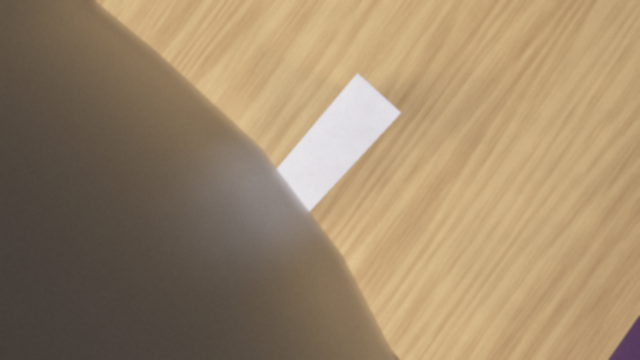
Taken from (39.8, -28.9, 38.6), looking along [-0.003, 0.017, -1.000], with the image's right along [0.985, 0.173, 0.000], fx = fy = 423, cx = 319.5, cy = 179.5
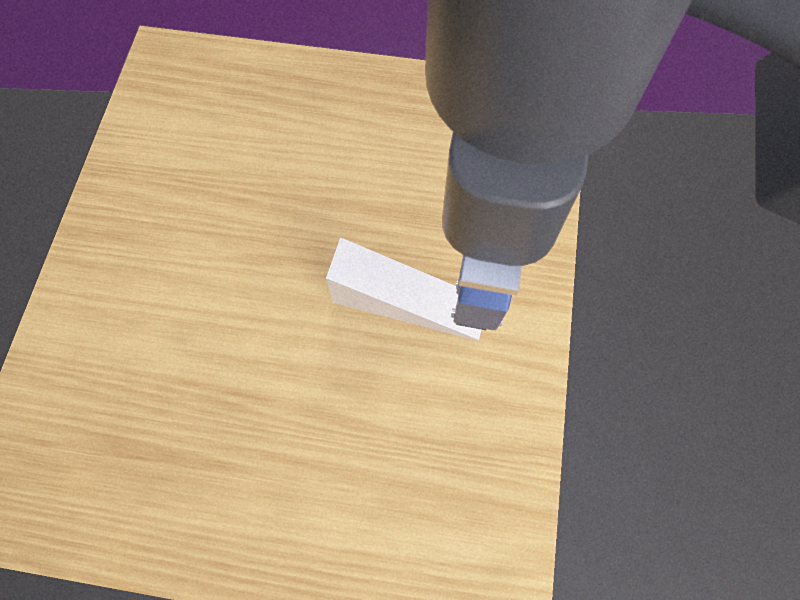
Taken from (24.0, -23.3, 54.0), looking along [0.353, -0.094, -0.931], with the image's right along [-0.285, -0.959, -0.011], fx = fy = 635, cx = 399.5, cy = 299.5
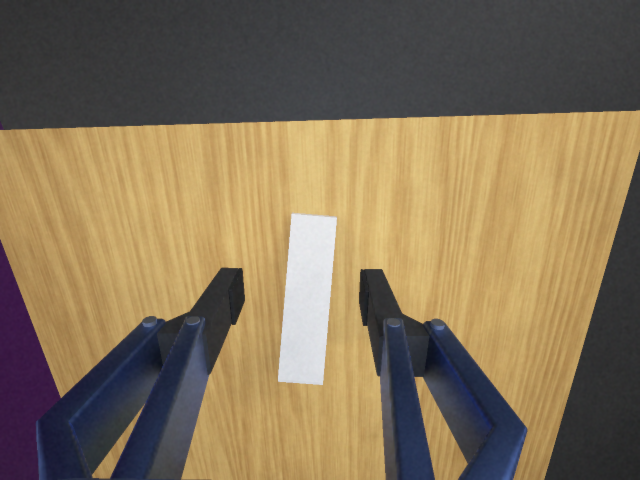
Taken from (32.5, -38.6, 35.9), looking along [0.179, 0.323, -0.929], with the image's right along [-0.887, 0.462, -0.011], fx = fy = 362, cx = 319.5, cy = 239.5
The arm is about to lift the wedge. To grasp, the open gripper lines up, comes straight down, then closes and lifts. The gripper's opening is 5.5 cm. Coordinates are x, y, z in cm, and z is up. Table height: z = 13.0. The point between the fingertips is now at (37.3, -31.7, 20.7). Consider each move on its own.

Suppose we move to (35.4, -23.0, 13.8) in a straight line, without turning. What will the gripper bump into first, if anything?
The wedge

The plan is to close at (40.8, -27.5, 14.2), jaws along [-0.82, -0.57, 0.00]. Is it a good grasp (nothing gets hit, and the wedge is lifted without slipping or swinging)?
No.

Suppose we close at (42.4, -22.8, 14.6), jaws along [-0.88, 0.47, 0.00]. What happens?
A finger catches its edge, and pushes it aside.

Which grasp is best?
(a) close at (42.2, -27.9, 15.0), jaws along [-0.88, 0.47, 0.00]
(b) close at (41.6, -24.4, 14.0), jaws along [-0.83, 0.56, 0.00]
(b)

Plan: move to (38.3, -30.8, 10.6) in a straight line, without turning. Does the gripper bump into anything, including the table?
Yes.

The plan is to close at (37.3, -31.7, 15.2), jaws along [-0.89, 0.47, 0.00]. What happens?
The fingers miss it, and close on air.

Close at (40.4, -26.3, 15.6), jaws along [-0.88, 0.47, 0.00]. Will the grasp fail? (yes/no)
no

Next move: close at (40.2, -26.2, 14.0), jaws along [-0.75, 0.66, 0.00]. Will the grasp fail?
No

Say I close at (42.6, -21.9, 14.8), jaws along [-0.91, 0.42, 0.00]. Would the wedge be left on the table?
Yes

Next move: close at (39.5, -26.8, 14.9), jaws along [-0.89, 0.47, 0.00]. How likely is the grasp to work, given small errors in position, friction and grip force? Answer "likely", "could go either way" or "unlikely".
likely
